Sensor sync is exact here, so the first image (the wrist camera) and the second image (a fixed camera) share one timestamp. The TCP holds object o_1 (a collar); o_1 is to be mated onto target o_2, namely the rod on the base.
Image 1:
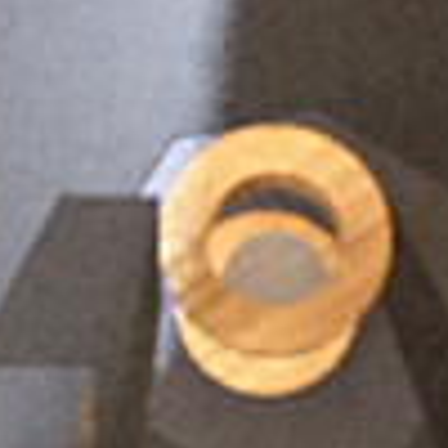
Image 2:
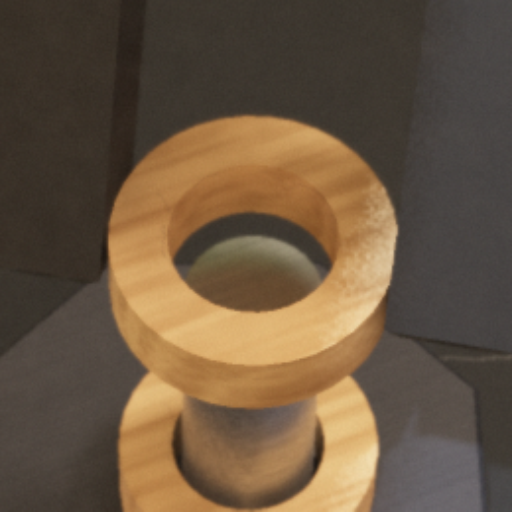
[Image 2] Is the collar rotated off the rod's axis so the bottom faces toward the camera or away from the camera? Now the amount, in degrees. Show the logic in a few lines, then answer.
If it were straight, the collar would be seen about 33° from end-on
It's seen about 30° from end-on
Its top leans 33 - 30 = 3° toward the camera, so its bottom points away from the camera
Answer: 3 deg away

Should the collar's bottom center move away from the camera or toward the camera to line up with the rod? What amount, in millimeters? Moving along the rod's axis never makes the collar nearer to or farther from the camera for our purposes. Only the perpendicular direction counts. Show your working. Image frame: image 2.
Bottom at x=251, y=283, rod at x=253, y=295
Gap along the axis ≈ 7.6 mm
Pushed straight on, it lands at x=250, y=324
Its miss has a component of 29.8 px toward the camera
Scale that way ≈ 8.4 px/mm
Offset = 29.8 / 8.4 = 3.5 mm
Answer: 3.5 mm away
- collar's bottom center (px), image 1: x=273, y=250
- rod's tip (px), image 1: x=274, y=283
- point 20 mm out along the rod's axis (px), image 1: x=280, y=266
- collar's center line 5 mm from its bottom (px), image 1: x=274, y=243
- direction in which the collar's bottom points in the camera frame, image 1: [0.01, 0.25, 0.97]
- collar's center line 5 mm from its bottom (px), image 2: x=252, y=257
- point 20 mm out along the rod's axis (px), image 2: x=257, y=182
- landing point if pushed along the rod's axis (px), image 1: x=271, y=257

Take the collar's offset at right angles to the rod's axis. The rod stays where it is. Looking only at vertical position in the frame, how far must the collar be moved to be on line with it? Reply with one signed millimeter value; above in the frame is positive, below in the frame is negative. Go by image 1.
-3.5 mm

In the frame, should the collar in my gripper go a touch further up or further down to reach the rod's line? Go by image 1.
down

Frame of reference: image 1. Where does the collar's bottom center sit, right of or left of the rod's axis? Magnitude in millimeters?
0.4 mm left

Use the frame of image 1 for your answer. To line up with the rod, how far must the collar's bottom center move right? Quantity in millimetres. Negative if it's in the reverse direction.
0.4
